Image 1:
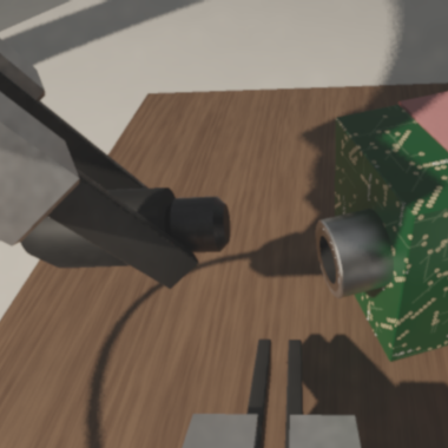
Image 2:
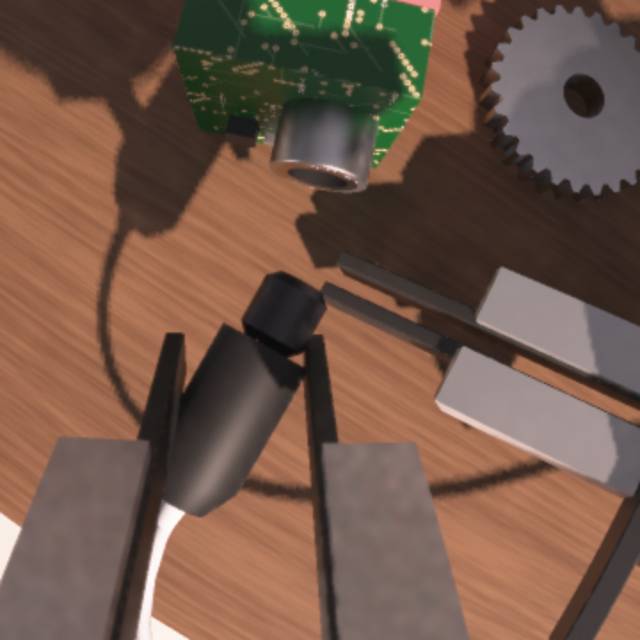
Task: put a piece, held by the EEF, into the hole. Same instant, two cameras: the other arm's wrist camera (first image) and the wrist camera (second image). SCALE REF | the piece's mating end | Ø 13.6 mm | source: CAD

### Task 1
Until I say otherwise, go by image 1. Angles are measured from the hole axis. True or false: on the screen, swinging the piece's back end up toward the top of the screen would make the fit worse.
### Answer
True
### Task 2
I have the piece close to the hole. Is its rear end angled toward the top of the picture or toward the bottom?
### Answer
Top
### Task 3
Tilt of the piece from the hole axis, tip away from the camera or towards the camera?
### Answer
Towards
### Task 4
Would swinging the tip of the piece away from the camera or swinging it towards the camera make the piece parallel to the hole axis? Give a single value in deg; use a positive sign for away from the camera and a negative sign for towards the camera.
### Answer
12
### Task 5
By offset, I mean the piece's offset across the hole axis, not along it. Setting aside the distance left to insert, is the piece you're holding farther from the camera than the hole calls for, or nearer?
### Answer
Nearer
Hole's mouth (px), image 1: (327, 259)
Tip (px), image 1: (227, 223)
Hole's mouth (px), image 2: (317, 177)
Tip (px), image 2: (301, 282)
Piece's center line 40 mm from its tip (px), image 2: (199, 461)
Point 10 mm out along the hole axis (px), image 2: (308, 219)
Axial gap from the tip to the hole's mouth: 26.2 mm
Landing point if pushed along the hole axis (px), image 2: (329, 154)
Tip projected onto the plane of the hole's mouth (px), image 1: (328, 200)
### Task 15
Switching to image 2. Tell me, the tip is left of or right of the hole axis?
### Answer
Right
